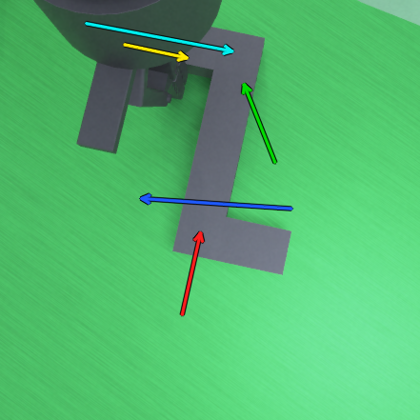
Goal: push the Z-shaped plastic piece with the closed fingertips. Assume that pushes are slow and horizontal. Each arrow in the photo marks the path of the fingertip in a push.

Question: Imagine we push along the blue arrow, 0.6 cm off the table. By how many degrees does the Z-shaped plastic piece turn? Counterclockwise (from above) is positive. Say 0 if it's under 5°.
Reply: -37
